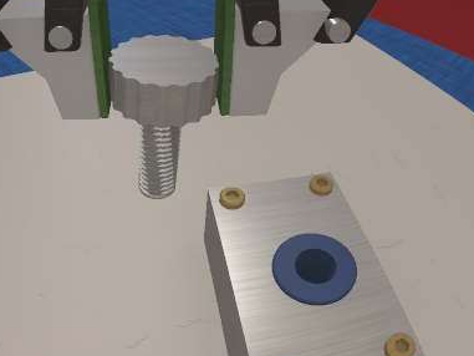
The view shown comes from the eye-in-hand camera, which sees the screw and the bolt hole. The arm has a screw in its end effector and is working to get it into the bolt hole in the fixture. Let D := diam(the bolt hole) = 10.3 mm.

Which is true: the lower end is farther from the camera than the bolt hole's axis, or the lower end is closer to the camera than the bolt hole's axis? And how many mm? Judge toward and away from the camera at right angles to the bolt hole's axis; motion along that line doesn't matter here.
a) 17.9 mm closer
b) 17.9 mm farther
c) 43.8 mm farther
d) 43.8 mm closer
b
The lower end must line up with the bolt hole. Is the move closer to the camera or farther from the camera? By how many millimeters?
closer, 17.9 mm
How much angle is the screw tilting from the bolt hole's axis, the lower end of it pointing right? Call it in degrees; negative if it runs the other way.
-4
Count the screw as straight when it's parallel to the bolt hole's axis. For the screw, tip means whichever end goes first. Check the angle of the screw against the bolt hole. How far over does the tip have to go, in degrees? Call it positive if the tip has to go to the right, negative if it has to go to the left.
+4°
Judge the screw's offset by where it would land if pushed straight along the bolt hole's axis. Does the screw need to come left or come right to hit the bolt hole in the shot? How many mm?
Right, 41.9 mm
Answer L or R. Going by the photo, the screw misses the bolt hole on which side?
L
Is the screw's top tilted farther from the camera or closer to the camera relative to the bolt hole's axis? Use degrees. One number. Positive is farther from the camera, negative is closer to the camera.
1
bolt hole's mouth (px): [315, 265]
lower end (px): [156, 187]
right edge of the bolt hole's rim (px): [336, 267]
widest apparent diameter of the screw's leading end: 36 px
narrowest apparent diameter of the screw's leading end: 25 px
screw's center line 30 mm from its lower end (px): [162, 90]
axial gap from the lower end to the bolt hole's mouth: 1.9 mm
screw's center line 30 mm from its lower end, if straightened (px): [153, 91]
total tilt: 4°
